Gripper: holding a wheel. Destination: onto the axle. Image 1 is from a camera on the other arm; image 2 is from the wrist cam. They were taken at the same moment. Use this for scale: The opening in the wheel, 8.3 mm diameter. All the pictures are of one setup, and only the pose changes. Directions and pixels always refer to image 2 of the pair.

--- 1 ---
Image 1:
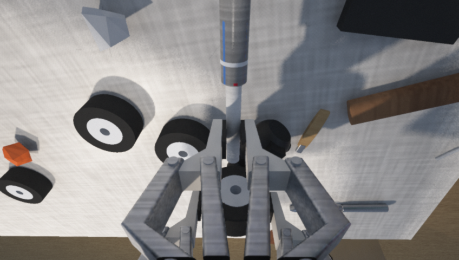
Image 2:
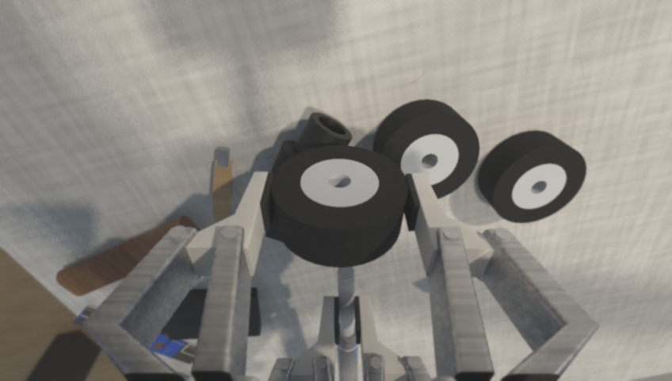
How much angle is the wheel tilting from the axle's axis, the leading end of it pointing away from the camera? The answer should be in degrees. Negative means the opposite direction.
0.1
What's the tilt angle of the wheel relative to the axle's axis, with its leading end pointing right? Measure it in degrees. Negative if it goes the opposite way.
-2.4
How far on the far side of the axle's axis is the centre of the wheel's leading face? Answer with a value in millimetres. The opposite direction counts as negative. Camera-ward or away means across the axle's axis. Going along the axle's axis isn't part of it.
1.5
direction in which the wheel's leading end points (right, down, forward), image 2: [-0.01, 0.78, 0.63]

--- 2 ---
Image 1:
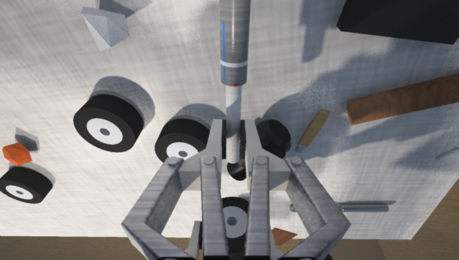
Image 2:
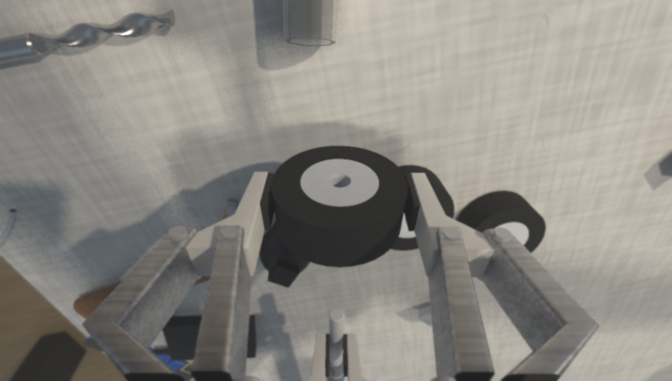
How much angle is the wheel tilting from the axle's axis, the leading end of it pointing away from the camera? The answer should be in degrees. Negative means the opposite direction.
0.0
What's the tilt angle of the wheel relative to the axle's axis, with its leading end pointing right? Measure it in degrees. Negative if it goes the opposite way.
-0.2
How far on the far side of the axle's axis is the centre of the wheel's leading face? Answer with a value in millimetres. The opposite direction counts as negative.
0.0
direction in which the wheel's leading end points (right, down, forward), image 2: [-0.01, 0.78, 0.62]

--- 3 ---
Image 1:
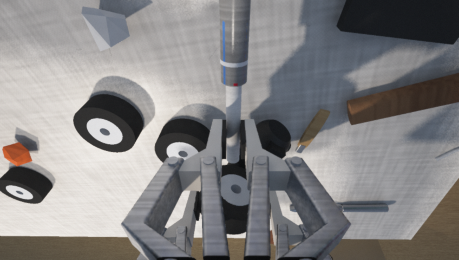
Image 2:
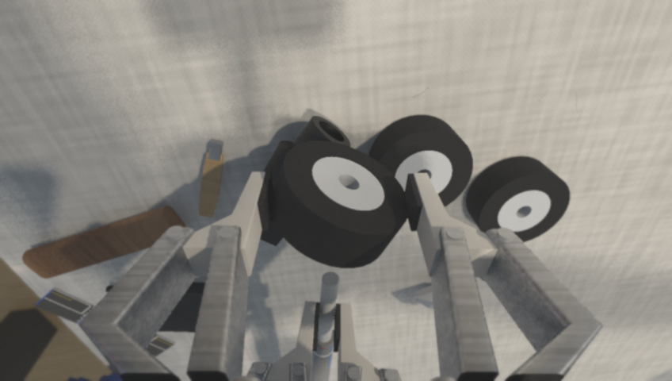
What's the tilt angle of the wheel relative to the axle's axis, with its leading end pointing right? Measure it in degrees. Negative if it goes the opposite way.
-17.2
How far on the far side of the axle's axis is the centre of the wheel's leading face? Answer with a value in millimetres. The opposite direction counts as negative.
4.1
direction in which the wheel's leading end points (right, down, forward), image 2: [-0.37, 0.72, 0.59]

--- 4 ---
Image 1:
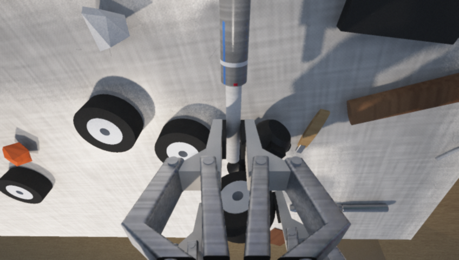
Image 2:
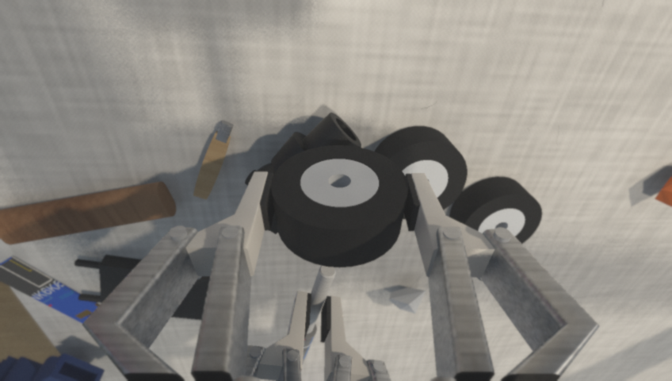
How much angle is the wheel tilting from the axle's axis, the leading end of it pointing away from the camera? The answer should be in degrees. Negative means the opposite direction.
4.1
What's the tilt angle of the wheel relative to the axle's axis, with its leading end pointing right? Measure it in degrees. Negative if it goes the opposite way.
13.3
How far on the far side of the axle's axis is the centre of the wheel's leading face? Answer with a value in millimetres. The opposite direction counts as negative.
-2.4
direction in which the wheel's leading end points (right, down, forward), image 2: [-0.01, 0.78, 0.63]

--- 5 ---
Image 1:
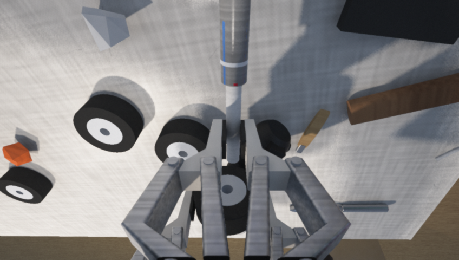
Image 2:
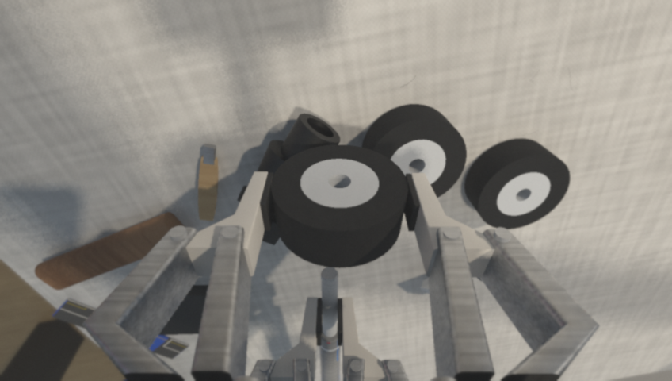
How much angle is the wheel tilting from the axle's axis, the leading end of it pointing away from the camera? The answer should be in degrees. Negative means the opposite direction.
0.0
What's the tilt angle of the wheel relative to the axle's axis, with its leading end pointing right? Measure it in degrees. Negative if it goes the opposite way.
0.0
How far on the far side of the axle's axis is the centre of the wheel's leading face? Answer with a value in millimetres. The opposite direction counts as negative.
2.8
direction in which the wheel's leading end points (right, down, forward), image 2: [-0.01, 0.77, 0.64]
